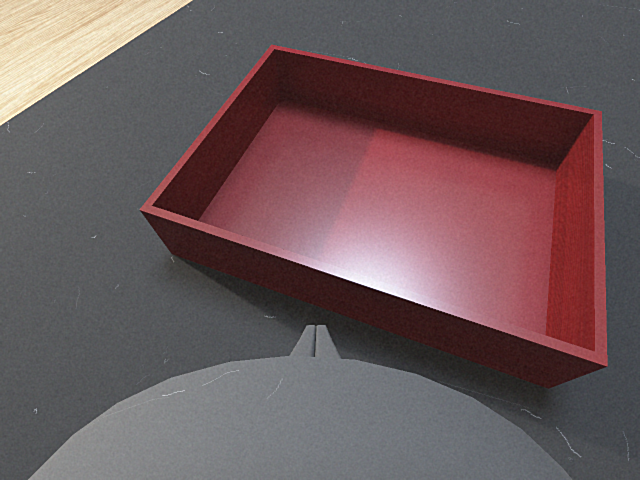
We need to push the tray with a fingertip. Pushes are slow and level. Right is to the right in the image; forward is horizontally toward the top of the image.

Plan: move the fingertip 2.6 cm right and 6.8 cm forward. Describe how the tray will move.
It slides along with almost no turn.
